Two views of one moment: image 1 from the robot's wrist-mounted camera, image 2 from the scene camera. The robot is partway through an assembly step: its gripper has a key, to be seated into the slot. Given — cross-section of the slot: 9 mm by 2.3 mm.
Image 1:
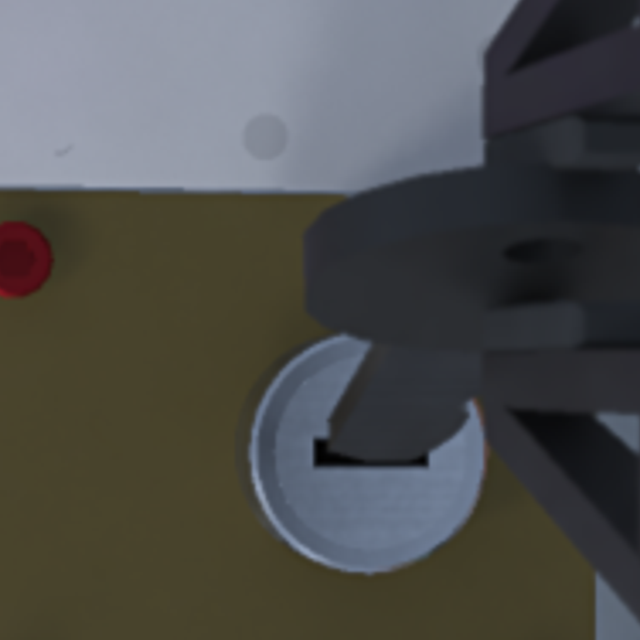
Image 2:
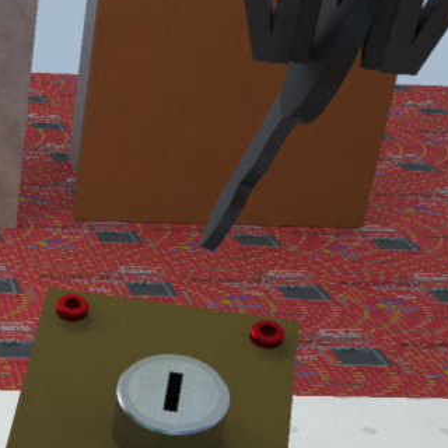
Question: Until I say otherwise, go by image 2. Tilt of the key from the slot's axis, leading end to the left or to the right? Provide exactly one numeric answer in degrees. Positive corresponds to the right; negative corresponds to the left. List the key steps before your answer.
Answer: Leading end at (208, 243)
30 mm back along its center line: (301, 85)
If it were straight, that would be at (238, 71)
The difference has a component of 65.2 px to the right
At about 7.74 px/mm, that's 65.2 / 7.74 = 8.4 mm
Its rear end leans asin(8.4 / 30) = 16° that way, so its leading end points to the left
Answer: -16

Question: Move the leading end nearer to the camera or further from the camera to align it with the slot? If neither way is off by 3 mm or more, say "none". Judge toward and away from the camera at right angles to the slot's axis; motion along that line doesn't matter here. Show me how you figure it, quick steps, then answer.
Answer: Leading end at (208, 243), slot at (173, 391)
Gap along the axis ≈ 28.8 mm
Pushed straight in, it lands at (184, 376)
Its miss has a component of 17.0 px further from the camera
Scale that way ≈ 4.32 px/mm
Offset = 17.0 / 4.32 = 3.9 mm
Answer: nearer

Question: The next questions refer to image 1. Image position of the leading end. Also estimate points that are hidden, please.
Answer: (387, 446)

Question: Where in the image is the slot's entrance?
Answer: (371, 452)

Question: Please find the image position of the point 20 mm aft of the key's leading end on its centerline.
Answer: (446, 359)

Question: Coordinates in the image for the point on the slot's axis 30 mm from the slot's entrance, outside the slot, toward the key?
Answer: (450, 467)

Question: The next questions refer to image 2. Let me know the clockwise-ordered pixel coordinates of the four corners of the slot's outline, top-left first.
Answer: (169, 371), (183, 373), (177, 412), (162, 410)

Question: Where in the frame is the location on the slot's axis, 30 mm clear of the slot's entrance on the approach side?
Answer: (196, 253)

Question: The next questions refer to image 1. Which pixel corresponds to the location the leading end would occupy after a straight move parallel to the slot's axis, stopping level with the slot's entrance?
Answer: (320, 434)

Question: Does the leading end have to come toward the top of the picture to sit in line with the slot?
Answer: no

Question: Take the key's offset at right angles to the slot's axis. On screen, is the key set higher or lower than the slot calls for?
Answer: higher
